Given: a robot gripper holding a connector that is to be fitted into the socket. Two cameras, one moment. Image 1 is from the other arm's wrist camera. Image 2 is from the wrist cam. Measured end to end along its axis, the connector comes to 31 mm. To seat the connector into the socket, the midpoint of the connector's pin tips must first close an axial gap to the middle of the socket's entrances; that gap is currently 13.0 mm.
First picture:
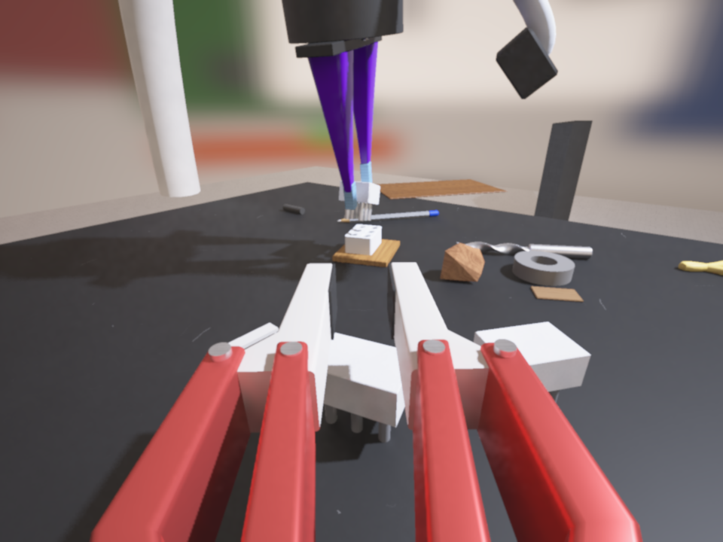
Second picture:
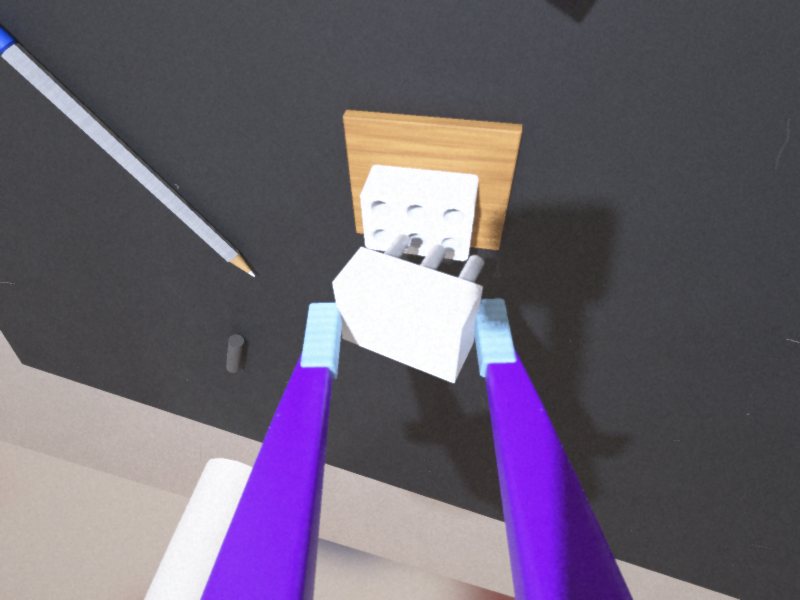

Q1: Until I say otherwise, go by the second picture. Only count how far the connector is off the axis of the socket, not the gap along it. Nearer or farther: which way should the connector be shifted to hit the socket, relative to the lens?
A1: Nearer
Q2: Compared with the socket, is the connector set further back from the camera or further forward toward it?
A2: Further back
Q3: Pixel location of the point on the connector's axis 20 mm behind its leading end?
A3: (411, 307)
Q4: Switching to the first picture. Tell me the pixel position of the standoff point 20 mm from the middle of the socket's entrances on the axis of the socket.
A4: (363, 209)
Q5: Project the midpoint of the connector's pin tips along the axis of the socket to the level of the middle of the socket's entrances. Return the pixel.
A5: (358, 233)
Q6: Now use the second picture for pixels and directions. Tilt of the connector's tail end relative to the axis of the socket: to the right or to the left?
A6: Left
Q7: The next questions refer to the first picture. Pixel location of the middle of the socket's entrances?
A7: (363, 230)
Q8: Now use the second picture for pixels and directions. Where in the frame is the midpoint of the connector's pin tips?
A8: (438, 264)
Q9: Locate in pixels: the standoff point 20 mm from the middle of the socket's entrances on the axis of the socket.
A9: (404, 270)
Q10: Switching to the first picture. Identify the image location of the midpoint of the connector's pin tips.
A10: (358, 219)
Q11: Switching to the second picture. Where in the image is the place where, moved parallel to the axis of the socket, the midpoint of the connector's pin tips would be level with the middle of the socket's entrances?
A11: (444, 237)
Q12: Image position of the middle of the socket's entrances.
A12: (415, 228)
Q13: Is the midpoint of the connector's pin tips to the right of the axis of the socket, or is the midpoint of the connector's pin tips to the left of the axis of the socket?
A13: Right
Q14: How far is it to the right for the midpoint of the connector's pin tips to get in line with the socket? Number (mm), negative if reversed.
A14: -9.9
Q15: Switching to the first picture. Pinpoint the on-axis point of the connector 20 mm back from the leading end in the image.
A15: (359, 196)
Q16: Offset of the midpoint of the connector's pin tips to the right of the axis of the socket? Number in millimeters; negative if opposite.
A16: -5.0
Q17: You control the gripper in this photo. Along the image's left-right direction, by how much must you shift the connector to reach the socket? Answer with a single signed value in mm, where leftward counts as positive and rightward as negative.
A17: -5.0 mm
